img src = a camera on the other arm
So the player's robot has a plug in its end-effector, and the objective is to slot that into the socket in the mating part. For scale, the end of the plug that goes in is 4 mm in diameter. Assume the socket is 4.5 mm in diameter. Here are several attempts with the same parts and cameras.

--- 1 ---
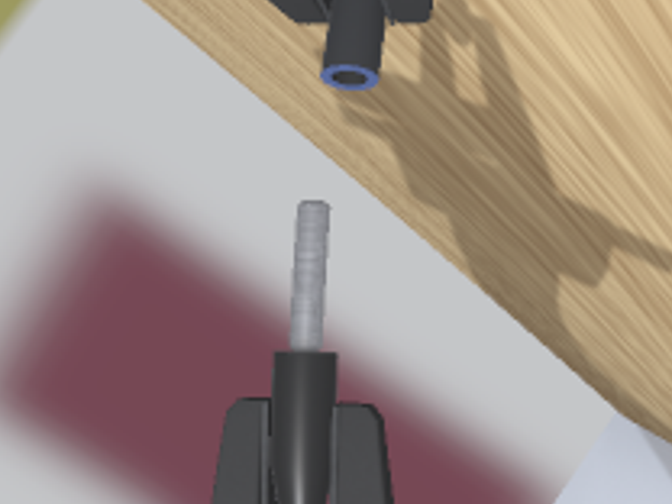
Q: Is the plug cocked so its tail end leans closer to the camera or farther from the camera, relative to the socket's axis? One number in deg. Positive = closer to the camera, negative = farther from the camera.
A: -8
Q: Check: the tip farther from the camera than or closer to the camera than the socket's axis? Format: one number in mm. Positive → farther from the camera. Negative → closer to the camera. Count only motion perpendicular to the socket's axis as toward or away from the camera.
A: 1

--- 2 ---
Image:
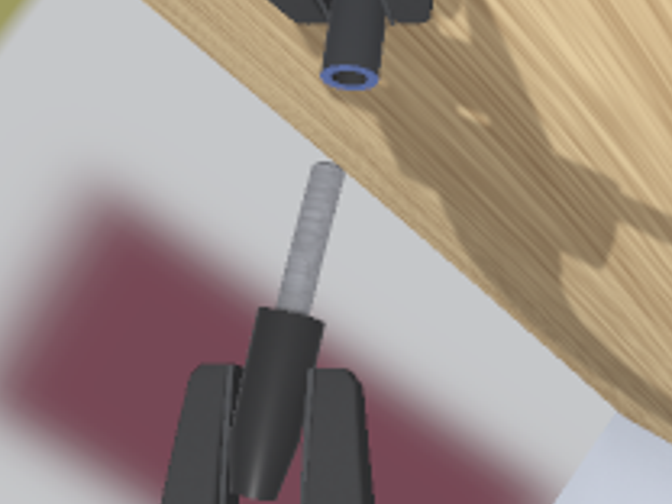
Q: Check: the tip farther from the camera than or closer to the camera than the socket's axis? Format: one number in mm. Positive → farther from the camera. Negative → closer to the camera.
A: -3

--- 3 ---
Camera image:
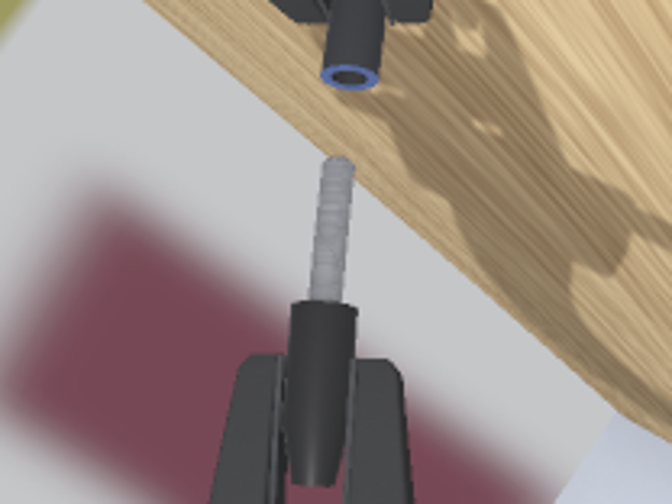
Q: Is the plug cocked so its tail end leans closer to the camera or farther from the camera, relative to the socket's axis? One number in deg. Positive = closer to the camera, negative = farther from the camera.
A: 0
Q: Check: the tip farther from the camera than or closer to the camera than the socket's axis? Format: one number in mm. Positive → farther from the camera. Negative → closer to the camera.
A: 0
